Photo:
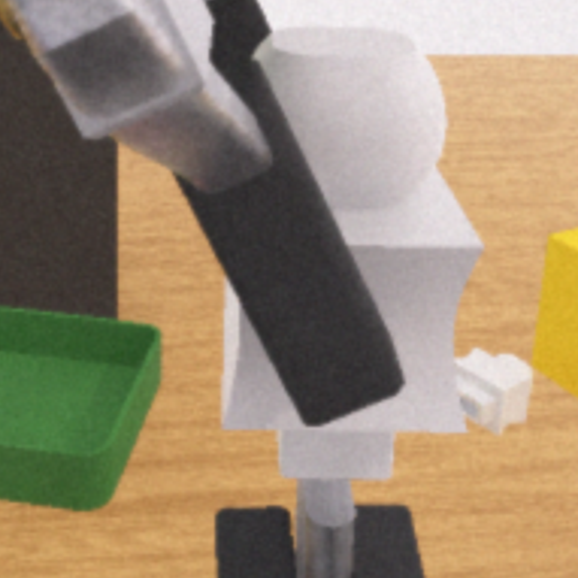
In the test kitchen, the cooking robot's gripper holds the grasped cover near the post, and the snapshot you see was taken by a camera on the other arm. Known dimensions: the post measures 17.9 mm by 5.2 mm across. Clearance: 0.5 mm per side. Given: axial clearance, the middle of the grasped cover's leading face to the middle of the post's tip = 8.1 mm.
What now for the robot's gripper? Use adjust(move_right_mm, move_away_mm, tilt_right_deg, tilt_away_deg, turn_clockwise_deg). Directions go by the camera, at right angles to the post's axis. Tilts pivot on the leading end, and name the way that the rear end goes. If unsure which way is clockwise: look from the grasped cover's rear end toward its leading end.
adjust(0.3, 0.3, 0, 0, 0)
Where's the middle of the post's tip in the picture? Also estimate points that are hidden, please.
x=325, y=471
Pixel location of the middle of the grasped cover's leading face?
x=325, y=410
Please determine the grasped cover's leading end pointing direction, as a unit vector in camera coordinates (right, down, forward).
[-0.01, 0.96, 0.27]
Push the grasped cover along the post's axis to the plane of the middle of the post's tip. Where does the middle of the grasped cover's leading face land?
x=322, y=472
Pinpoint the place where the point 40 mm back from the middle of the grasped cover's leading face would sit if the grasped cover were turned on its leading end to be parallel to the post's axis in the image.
x=341, y=58
